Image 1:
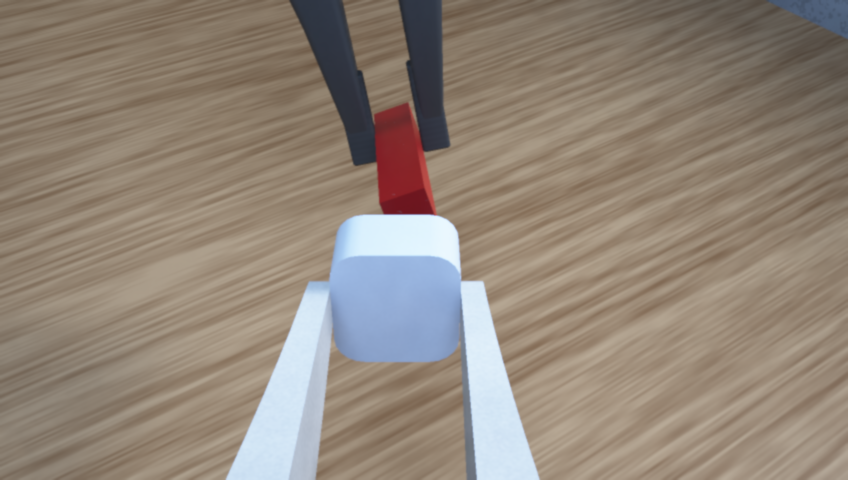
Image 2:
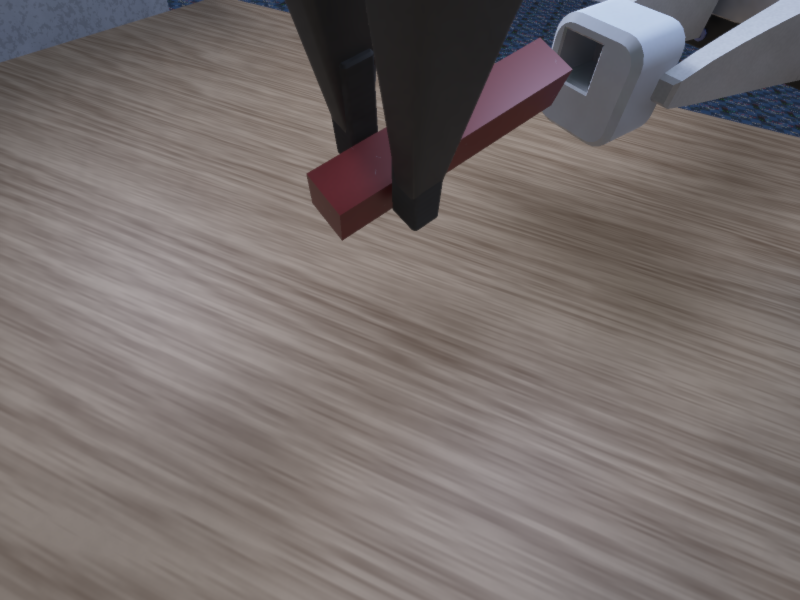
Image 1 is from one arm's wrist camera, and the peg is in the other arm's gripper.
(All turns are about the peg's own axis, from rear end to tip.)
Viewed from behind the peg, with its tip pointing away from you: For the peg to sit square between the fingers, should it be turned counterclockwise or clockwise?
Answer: counterclockwise
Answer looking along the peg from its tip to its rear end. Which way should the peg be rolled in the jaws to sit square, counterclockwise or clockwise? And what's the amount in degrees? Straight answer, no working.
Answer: clockwise, 8°
